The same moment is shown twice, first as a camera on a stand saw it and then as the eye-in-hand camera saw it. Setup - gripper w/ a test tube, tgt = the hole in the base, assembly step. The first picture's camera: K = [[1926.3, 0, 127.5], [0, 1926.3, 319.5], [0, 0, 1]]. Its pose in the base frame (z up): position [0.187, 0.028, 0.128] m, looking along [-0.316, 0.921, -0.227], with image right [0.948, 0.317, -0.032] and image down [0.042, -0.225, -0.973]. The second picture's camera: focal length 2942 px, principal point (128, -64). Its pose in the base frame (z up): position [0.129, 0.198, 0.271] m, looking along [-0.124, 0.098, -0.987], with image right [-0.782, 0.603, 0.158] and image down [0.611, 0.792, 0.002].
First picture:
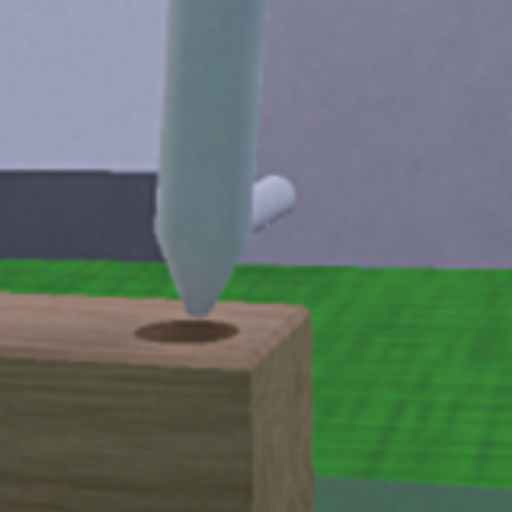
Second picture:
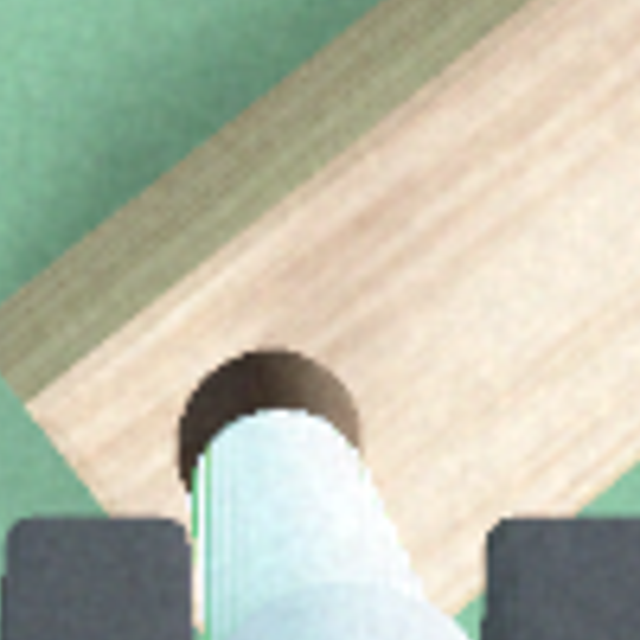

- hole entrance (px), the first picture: (186, 331)
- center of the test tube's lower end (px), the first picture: (197, 313)
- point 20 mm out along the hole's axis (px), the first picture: (182, 173)
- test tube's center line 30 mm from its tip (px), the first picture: (212, 79)
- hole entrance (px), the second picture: (269, 444)
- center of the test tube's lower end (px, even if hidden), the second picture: (272, 473)
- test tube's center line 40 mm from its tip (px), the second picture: (308, 599)
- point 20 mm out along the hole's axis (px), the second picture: (335, 500)
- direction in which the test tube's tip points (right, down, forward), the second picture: [0.00, 0.01, 1.00]
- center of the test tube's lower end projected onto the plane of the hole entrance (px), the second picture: (266, 467)
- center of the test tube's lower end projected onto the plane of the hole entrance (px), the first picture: (198, 330)
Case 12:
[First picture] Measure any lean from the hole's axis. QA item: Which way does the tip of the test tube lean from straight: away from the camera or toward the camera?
The tip leans 8° away from the camera.
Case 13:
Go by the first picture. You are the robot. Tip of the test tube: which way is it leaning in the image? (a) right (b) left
b
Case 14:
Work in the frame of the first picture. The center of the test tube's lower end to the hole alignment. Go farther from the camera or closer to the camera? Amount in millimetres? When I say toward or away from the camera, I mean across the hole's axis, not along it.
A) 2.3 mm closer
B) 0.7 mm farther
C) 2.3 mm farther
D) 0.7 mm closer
D
